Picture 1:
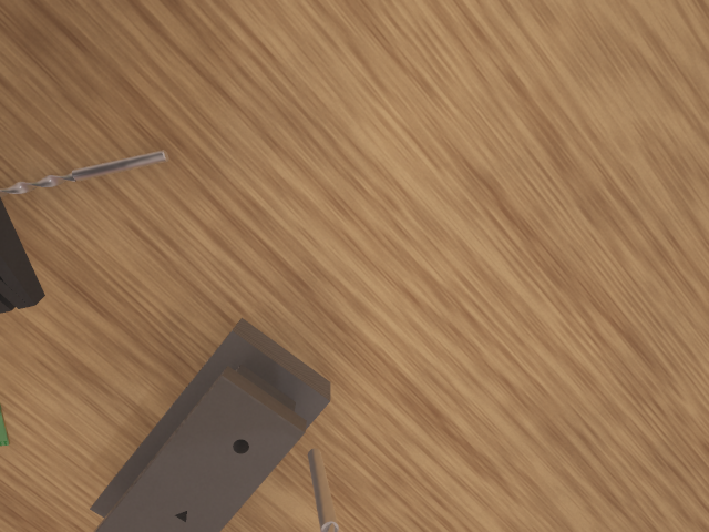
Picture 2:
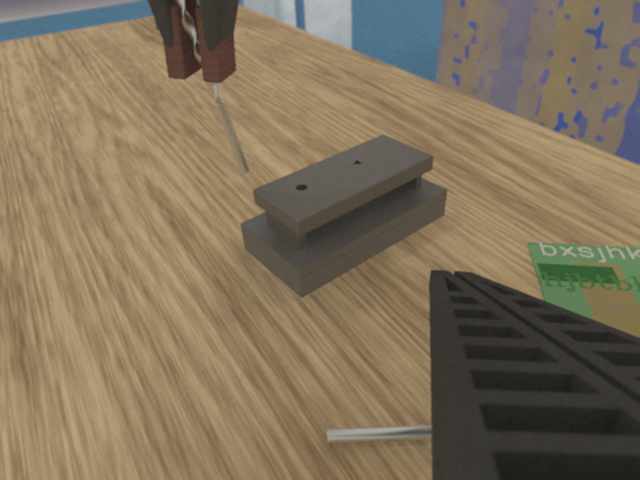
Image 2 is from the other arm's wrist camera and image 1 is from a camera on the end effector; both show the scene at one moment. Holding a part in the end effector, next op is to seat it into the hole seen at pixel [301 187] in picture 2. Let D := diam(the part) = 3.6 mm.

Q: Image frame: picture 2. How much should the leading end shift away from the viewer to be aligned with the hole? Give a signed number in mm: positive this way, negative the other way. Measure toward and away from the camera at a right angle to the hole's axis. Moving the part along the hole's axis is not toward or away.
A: -5.6
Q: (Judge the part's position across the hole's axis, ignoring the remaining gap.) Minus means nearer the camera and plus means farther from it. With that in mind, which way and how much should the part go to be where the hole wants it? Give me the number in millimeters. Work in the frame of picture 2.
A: -5.6 mm
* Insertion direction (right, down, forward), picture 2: [0.05, 0.80, 0.60]
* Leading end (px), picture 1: (314, 454)
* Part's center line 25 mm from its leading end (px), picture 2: (221, 110)
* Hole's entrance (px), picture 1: (241, 446)
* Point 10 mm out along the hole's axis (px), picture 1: (232, 471)
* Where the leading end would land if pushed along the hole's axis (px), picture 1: (315, 440)
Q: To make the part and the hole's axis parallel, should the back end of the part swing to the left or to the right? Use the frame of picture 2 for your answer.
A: Right
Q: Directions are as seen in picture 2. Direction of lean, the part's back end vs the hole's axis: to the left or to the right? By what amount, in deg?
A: Left, 11°
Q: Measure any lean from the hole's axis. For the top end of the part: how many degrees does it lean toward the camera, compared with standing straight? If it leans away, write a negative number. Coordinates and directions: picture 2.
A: +3°
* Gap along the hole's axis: 6.0 mm
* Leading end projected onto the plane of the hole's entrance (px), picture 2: (247, 185)
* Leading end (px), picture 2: (245, 171)
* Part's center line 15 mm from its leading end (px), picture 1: (321, 489)
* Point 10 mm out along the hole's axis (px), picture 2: (299, 163)
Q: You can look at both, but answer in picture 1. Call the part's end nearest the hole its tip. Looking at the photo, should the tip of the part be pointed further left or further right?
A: It should be pointed further right.
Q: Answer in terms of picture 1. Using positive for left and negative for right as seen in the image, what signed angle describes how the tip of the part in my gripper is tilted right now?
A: 7°
